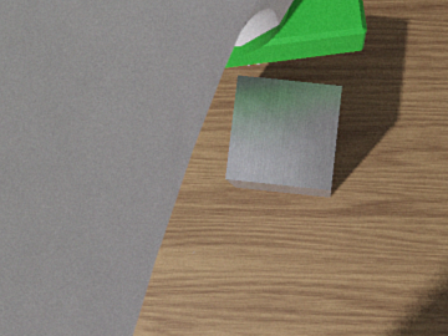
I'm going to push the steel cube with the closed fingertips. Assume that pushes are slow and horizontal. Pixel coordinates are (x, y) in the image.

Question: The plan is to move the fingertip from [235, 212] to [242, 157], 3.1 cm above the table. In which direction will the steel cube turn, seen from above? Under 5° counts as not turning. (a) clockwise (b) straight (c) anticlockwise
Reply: a
